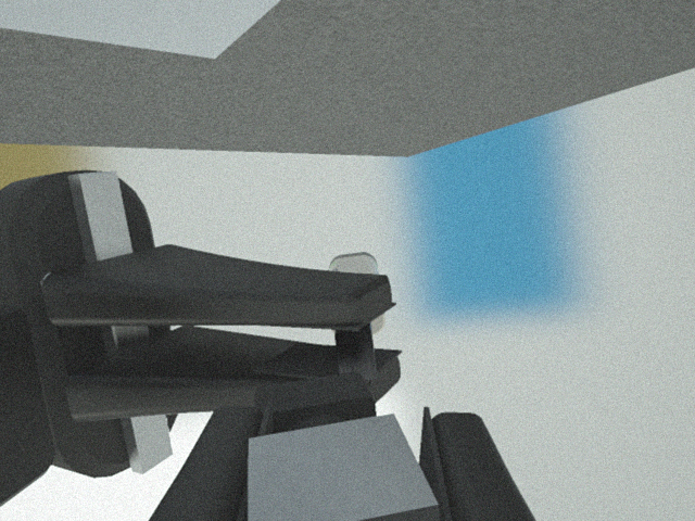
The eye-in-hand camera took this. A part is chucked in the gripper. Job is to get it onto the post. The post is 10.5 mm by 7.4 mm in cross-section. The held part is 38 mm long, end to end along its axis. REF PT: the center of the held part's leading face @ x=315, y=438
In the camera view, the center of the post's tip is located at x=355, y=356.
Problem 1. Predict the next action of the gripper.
Tilt the part's rear end 9° left and 2° away from the camera, pivoting on its leading end. Move the part 0.6 cm right and 0.4 cm toward the camera. Then slide it straight on.

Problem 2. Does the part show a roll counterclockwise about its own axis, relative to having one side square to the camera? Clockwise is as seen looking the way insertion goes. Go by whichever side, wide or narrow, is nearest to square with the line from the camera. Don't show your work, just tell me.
no

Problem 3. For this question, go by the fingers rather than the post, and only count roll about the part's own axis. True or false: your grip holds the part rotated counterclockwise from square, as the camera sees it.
True

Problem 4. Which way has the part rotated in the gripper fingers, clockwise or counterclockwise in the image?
Counterclockwise

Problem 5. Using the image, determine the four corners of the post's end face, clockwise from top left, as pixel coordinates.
x=333, y=333, x=371, y=328, x=377, y=379, x=340, y=383

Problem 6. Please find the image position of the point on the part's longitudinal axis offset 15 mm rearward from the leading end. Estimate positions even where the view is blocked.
x=327, y=497

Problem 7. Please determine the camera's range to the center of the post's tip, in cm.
10.6 cm

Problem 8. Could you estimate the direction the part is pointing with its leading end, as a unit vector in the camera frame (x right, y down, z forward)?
[-0.15, -0.15, 0.98]

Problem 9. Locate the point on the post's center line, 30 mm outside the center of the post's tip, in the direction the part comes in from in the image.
x=356, y=431

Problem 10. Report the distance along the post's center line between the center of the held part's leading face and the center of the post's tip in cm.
2.6 cm

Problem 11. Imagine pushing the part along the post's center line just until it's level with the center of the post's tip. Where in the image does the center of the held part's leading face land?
x=325, y=371
